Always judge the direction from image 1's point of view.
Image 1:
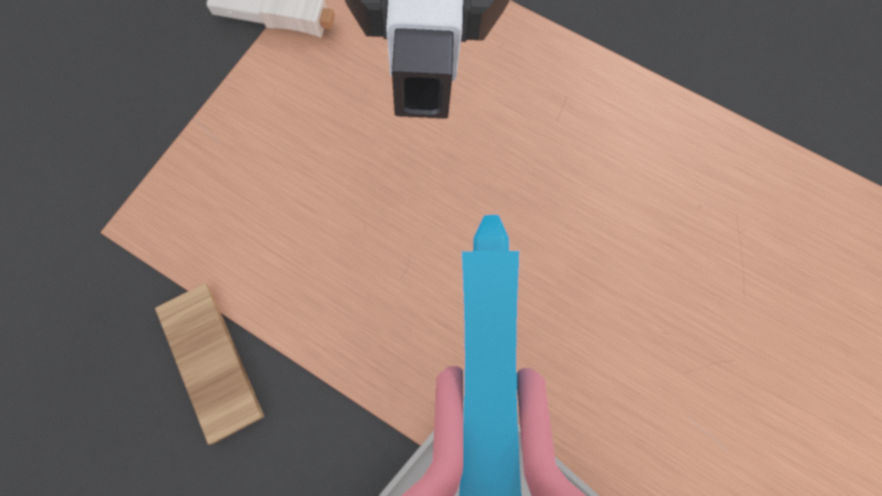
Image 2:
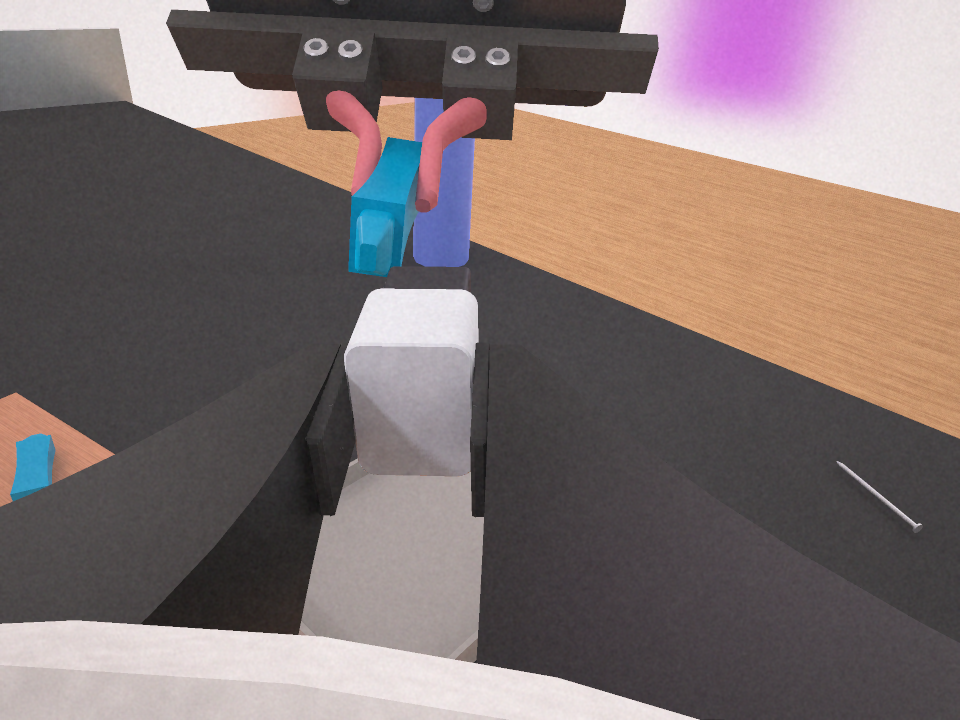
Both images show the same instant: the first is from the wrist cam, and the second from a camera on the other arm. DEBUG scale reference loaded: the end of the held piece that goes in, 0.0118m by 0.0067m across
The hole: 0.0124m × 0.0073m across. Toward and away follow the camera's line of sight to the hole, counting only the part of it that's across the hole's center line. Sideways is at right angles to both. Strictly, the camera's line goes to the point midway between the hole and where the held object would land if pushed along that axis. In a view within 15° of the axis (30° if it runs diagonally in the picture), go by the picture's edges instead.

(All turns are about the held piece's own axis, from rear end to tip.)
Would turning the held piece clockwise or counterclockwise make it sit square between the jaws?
Clockwise

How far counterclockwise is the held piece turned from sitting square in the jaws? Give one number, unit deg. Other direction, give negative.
5.8

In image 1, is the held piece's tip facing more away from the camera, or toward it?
Away
